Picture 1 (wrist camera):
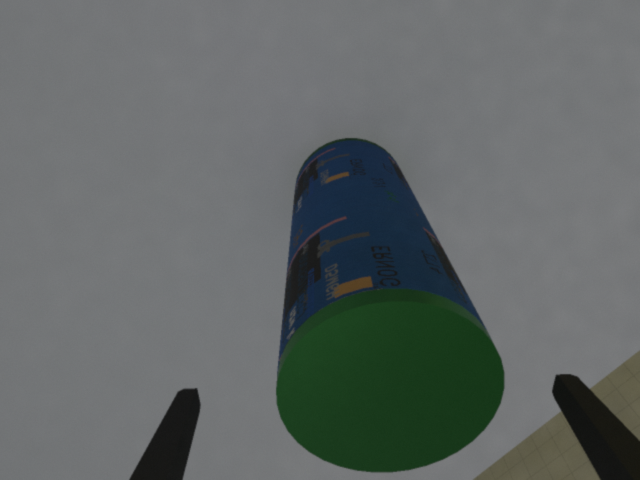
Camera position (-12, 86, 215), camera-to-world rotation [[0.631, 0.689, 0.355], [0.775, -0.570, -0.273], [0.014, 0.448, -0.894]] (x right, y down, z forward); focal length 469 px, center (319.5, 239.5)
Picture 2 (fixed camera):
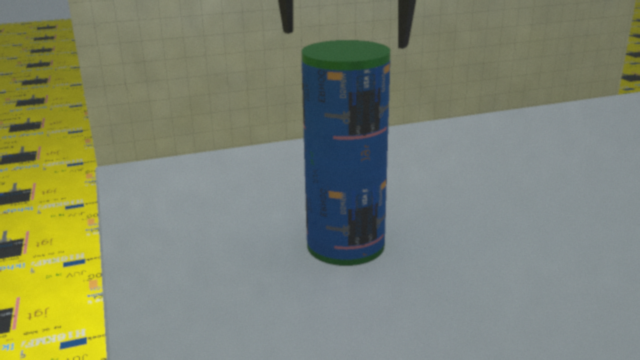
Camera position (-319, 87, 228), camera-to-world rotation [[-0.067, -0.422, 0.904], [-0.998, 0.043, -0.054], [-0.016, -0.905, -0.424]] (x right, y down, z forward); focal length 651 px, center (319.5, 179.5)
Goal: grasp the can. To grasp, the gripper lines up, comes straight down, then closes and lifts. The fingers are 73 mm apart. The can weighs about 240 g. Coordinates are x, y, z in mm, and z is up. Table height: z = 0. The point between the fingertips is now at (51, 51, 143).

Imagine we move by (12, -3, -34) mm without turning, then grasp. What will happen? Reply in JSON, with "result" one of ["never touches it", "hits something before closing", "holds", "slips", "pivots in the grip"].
{"result": "holds"}
